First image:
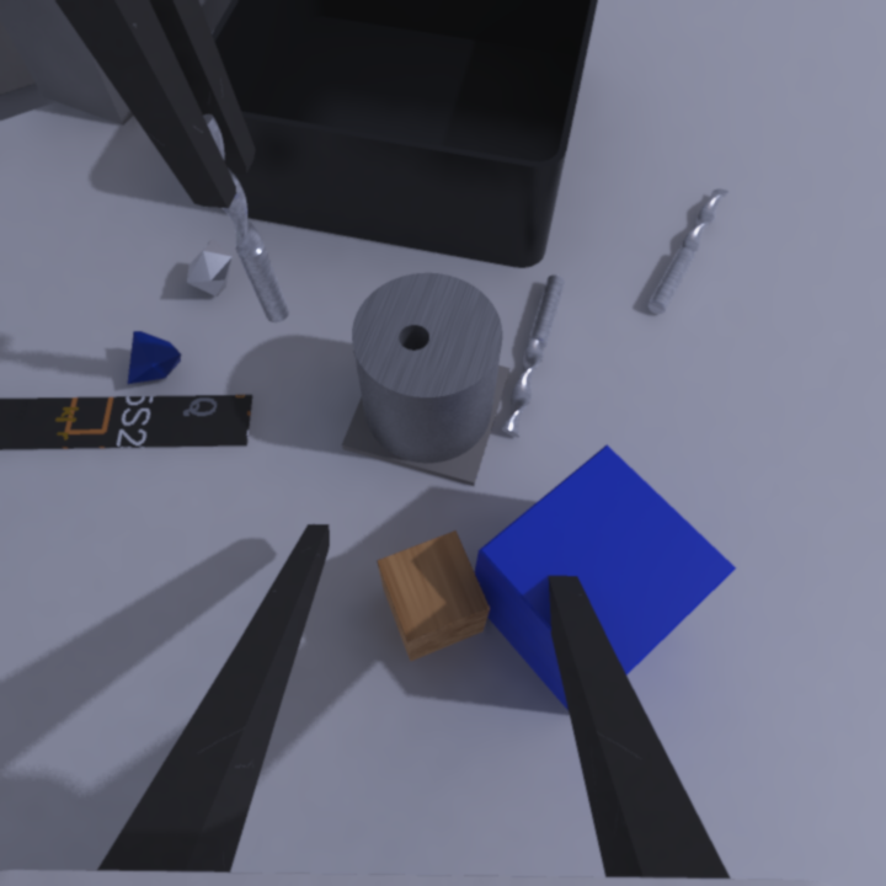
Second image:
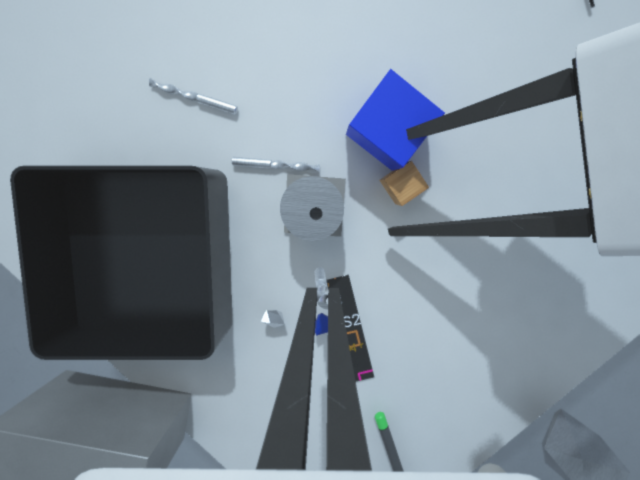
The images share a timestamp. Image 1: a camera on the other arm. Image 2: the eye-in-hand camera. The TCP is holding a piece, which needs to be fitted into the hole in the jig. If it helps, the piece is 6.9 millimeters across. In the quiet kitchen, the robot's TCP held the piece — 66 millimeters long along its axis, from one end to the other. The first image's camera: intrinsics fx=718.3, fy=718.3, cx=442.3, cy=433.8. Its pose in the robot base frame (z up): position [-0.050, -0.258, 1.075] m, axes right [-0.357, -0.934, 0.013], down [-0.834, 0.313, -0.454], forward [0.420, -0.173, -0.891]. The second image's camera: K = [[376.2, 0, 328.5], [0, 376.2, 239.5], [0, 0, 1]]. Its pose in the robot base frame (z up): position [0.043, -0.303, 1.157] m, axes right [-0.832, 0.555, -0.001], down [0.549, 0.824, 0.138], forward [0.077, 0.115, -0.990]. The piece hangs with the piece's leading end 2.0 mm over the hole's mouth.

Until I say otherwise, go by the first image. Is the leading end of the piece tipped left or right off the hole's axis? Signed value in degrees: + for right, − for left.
+3

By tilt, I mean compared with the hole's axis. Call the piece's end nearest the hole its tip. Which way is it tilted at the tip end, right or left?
right

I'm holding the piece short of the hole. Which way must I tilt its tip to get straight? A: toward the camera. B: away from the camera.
A

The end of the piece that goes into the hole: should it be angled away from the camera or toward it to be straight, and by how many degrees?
Toward the camera, 2°

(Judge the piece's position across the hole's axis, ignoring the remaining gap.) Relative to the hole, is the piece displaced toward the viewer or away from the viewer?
Away from the viewer

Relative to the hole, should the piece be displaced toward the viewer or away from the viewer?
Toward the viewer
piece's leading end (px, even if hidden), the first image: [277, 313]
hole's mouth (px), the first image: [414, 337]
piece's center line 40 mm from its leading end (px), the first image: [236, 215]
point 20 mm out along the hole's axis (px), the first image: [412, 292]
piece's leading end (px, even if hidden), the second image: [319, 272]
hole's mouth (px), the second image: [316, 213]
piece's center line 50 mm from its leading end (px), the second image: [322, 295]
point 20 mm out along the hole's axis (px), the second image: [314, 216]
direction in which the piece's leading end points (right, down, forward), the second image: [-0.05, -0.17, 0.98]
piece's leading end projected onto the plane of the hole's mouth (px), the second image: [319, 271]
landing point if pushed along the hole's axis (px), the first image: [279, 318]
